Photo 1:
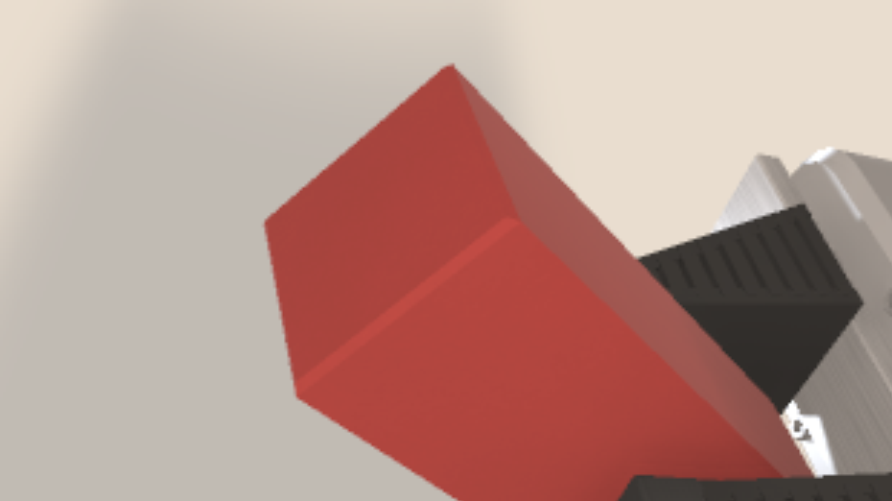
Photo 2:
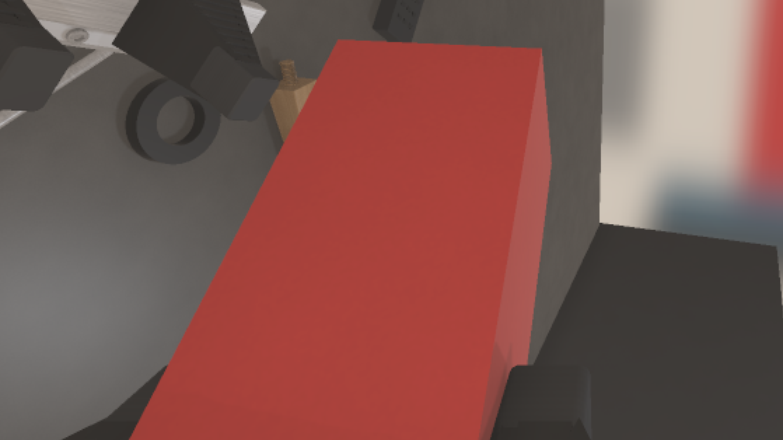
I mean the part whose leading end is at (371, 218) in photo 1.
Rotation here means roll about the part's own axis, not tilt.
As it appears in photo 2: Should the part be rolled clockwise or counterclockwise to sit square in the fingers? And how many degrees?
Counterclockwise, 3°
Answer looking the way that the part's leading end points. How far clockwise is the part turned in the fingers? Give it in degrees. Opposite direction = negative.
3
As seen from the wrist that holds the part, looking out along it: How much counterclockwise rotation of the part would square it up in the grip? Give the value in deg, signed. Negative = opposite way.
3
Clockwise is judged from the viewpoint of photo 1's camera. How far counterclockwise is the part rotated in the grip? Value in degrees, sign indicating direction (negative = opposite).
3
